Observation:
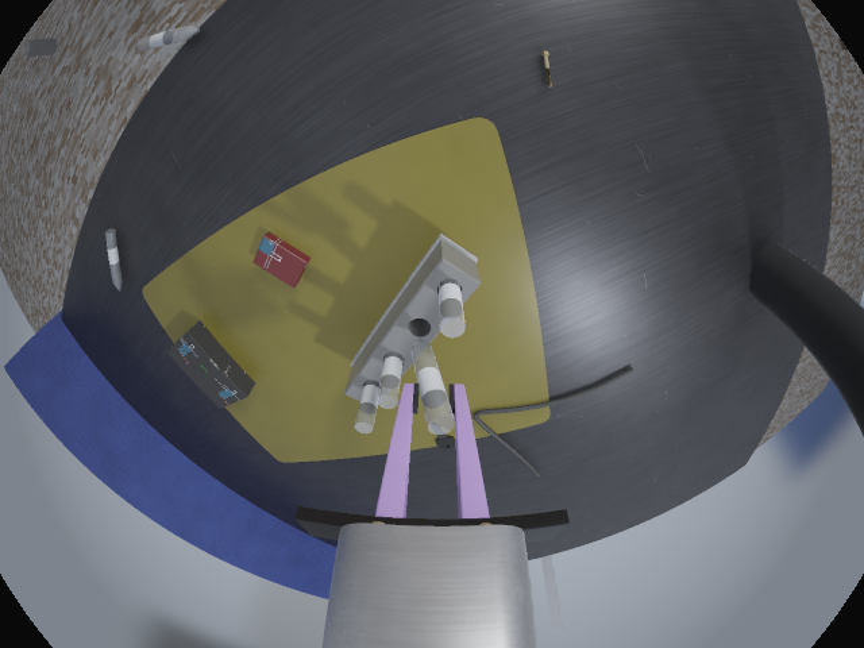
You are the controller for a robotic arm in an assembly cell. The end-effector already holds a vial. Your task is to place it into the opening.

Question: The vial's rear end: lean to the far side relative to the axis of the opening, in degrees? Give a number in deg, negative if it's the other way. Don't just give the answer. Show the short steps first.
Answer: Tip at (419, 340)
50 mm back along its center line: (433, 394)
If it were straight, that would be at (414, 399)
The difference has a component of 5.1 px to the near side
At about 1.36 px/mm, that's 5.1 / 1.36 = 3.7 mm
Its rear end leans asin(3.7 / 50) = 4° that way, so its tip points to the far side
So: -4
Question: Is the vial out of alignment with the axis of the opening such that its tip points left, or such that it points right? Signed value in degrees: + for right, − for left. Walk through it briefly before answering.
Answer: Tip at (419, 340)
50 mm back along its center line: (433, 394)
If it were straight, that would be at (414, 399)
The difference has a component of 18.3 px right
At about 2.01 px/mm, that's 18.3 / 2.01 = 9.1 mm
Its rear end leans asin(9.1 / 50) = 10° that way, so its tip points left
So: -10
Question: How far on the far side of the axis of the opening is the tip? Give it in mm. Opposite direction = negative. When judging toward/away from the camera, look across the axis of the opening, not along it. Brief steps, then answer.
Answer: Tip at (419, 340), opening at (419, 328)
Gap along the axis ≈ 7.2 mm
Pushed straight in, it lands at (419, 333)
Its miss has a component of 5.8 px to the far side
Scale that way ≈ 1.28 px/mm
Offset = 5.8 / 1.28 = 4.5 mm
So: 4.5
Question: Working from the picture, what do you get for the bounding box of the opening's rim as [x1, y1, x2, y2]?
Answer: [408, 318, 430, 337]
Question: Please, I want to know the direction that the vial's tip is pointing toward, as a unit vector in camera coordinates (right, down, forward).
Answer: [-0.17, -0.49, 0.85]
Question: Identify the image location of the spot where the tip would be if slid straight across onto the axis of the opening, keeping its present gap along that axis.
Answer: (418, 334)
